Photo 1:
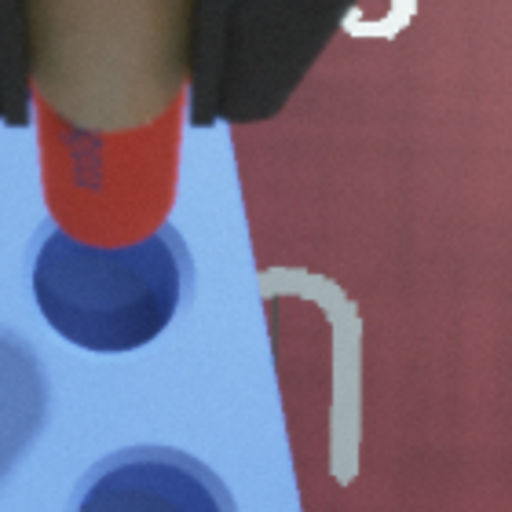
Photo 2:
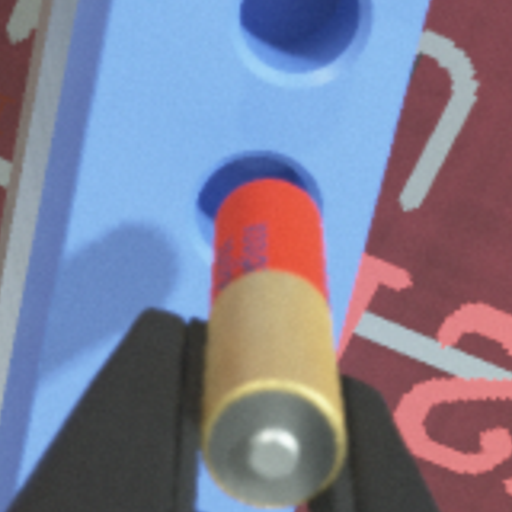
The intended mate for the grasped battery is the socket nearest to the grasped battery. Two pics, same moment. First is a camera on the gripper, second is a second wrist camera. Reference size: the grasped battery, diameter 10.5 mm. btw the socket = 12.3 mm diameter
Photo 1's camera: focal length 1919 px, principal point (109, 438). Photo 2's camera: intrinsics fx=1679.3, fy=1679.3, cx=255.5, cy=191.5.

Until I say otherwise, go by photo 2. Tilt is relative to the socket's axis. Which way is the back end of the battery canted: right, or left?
It's canted left.
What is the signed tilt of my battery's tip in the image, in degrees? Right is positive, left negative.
6.3°
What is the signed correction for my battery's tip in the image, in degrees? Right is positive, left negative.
-6.3°
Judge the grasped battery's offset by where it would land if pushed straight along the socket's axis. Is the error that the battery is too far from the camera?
No
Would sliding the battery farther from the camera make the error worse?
No
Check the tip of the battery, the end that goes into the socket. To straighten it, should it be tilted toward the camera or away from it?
Toward the camera
